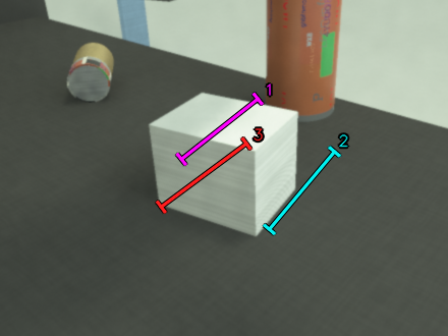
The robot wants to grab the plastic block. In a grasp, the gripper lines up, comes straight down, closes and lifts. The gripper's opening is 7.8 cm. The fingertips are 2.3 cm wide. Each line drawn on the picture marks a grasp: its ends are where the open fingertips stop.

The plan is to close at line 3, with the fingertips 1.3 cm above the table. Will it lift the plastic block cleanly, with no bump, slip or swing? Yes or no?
Yes
